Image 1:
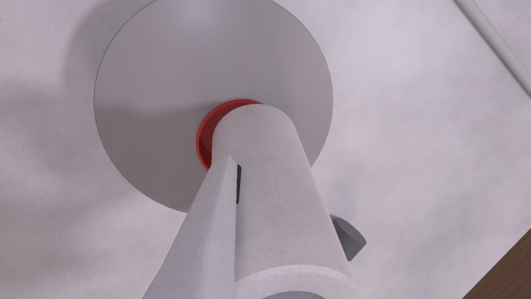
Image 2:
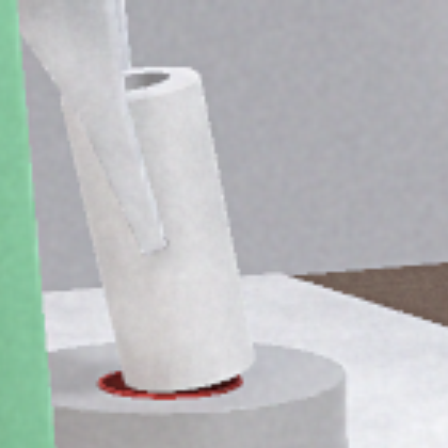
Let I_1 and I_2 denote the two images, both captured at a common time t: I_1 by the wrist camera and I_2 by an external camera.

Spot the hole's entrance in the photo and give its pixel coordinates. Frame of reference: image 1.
(241, 144)

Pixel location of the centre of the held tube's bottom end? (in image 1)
(255, 142)

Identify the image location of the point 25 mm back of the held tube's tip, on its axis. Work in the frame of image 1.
(261, 177)

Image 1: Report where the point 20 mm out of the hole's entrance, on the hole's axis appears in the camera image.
(248, 163)

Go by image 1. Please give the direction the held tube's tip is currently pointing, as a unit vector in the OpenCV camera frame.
[-0.12, -0.56, 0.82]

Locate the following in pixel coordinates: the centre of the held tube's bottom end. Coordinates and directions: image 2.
(189, 368)

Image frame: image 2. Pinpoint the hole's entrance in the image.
(170, 380)

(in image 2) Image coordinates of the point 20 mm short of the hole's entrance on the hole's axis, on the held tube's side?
(166, 309)

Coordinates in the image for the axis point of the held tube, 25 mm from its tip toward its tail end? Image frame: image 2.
(171, 282)

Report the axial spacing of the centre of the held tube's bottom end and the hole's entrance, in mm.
4 mm

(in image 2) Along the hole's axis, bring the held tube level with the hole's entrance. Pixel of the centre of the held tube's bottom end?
(190, 380)

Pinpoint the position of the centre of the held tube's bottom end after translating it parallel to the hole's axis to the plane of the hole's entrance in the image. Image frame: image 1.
(253, 139)

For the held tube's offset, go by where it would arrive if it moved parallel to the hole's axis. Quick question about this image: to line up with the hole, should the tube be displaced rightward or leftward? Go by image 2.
It should be displaced leftward.

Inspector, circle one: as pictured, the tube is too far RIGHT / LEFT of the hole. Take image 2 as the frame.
Right

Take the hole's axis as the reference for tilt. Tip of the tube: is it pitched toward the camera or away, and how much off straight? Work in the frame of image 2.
Away, 6°

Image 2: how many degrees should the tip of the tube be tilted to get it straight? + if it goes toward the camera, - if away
+6°

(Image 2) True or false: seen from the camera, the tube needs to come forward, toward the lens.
False

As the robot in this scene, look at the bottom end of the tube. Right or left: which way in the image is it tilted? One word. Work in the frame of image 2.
right

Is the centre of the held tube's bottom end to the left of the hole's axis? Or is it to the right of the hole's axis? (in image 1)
Right
